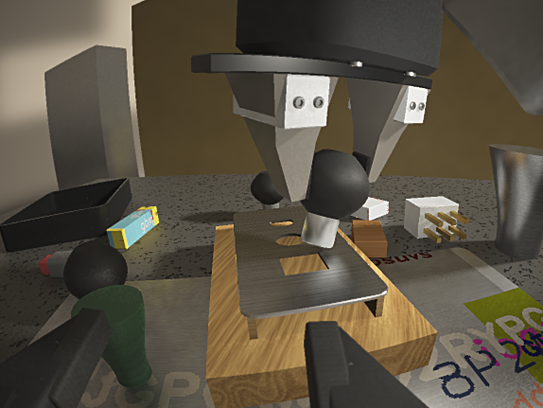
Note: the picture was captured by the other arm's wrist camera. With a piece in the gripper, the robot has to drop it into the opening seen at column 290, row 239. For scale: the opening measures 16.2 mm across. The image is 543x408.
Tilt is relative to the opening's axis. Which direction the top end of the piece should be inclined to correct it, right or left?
It should be inclined to the left.
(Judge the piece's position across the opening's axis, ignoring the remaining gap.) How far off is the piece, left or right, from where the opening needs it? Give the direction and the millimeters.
13 mm right
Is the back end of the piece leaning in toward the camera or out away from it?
away
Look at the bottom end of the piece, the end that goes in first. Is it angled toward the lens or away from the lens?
toward
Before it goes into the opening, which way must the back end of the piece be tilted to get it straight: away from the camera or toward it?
The back end must be tilted 14° toward the camera.
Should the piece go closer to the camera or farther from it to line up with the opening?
Farther
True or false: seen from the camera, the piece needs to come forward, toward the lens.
False
